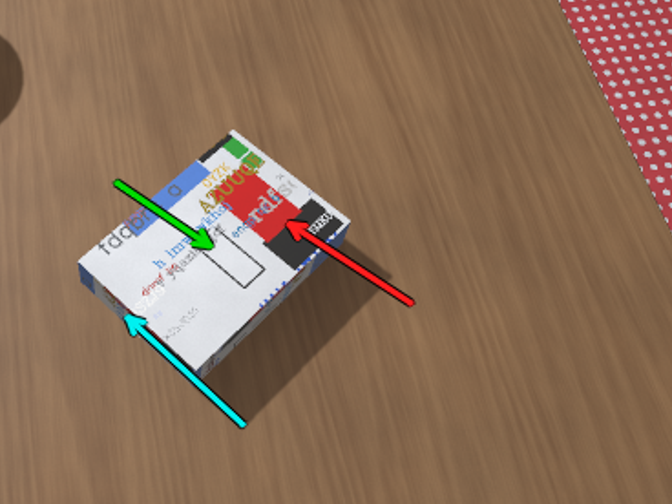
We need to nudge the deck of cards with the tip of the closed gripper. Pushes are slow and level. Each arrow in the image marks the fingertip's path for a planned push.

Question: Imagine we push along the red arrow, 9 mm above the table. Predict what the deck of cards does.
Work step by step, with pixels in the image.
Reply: The push goes from [410, 303] to [289, 224].
In the image, it goes mostly left.
The center of mass is at [214, 251].
The push's line passes above the center of mass.
Pushing left, above the center of mass, turns it counterclockwise.
Answer: It slides, and turns counterclockwise by about 25° (seen from above).
